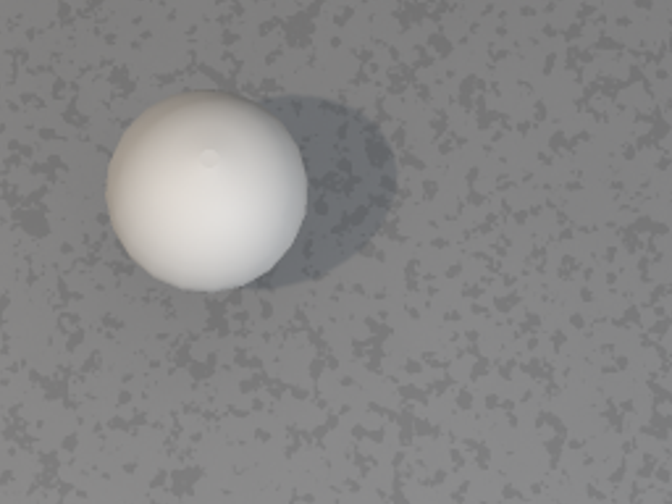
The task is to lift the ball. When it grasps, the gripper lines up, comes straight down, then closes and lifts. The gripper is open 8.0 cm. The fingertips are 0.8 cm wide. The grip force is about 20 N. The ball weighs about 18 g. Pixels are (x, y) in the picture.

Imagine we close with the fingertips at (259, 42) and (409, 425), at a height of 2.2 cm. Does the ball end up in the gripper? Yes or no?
No
